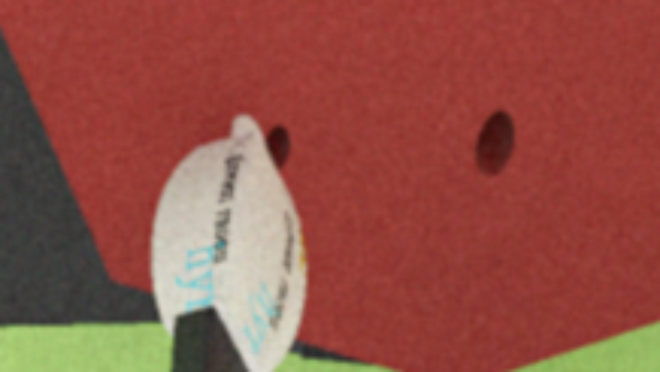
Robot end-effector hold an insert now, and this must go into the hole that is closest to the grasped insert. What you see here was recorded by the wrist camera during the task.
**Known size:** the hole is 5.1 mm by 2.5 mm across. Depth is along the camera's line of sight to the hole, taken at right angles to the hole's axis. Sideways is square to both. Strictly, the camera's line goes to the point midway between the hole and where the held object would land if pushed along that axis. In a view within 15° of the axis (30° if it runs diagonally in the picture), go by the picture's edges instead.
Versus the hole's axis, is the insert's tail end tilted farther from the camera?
no

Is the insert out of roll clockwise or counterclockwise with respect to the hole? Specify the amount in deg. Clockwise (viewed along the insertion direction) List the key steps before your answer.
Across its tip, its midline runs from [243, 132] to [258, 128]
Matched to the hole, that would run from [242, 129] to [259, 131]
So it's rolled about 29° counterclockwise
Answer: 29° counterclockwise

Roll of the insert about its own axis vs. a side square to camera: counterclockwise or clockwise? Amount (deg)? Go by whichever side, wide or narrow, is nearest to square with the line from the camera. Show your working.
Across its tip, its midline runs from [243, 132] to [258, 128]
Square to the camera, that would run from [242, 128] to [259, 132]
So it's rolled about 33° counterclockwise
Answer: 33° counterclockwise

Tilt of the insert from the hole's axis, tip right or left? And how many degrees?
17° right

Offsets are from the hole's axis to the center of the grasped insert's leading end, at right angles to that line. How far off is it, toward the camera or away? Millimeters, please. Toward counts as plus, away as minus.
+3.4 mm

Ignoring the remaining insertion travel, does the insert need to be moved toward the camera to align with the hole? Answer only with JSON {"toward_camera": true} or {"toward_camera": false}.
{"toward_camera": false}

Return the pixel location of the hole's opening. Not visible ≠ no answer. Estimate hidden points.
[276, 149]

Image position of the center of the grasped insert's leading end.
[251, 130]

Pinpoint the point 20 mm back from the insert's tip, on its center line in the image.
[230, 250]

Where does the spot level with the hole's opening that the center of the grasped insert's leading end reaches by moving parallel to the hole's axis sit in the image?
[249, 127]

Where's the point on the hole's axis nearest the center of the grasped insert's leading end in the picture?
[278, 152]
